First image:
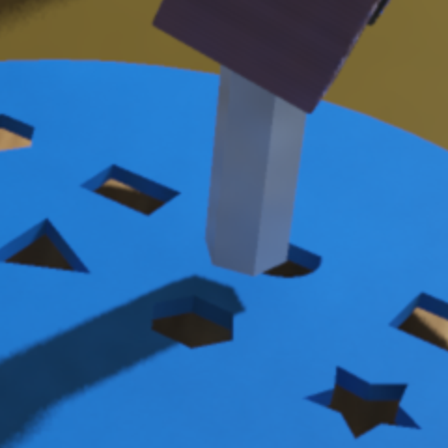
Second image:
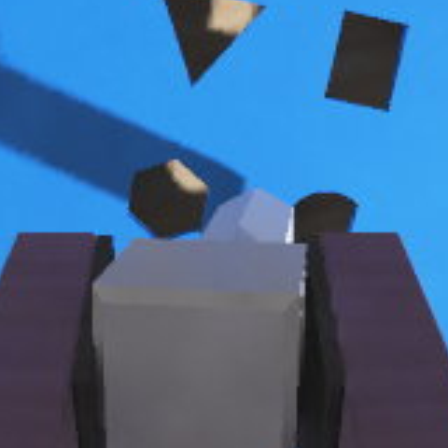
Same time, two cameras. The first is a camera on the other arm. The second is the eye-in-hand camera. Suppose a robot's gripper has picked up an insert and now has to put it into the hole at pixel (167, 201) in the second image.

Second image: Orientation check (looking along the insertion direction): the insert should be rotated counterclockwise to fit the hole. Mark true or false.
False

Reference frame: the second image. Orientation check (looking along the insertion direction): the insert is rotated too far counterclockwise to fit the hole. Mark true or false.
True

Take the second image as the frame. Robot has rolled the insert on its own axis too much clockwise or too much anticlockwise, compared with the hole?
anticlockwise

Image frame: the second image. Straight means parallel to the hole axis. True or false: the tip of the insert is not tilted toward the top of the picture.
True

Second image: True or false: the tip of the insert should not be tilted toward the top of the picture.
False

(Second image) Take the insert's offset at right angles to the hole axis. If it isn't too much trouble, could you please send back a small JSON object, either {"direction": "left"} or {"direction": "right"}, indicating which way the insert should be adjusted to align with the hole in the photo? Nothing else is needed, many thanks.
{"direction": "left"}

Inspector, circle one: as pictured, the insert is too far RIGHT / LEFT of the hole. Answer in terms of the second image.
Right

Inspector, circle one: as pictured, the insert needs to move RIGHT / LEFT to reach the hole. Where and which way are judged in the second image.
Left

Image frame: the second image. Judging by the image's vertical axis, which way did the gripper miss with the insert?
Down

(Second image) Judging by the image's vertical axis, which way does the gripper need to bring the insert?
Up

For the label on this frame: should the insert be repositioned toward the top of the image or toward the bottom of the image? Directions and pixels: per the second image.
Top

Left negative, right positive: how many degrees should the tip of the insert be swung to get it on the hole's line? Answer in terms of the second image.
-7°

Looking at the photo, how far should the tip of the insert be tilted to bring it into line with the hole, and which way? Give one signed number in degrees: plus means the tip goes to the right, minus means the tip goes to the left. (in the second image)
-7°

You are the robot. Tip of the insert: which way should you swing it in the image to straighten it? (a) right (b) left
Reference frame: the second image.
b
